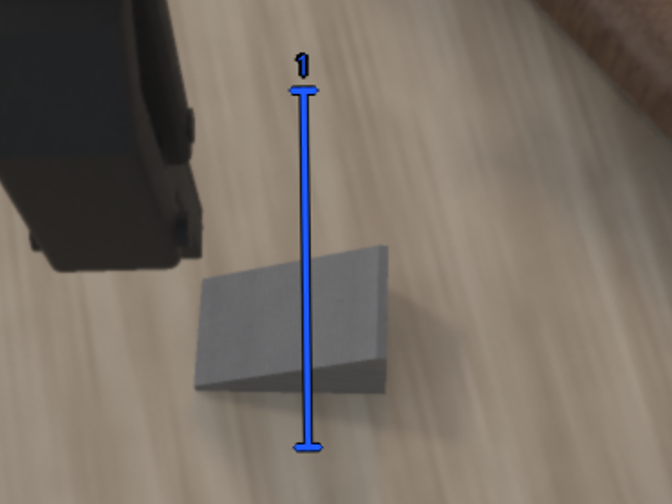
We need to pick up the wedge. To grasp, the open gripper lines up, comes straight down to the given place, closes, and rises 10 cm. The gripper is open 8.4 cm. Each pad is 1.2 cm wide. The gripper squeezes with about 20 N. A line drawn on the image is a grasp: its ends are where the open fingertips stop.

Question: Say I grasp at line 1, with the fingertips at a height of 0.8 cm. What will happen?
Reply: It's held firmly, and lifts cleanly.
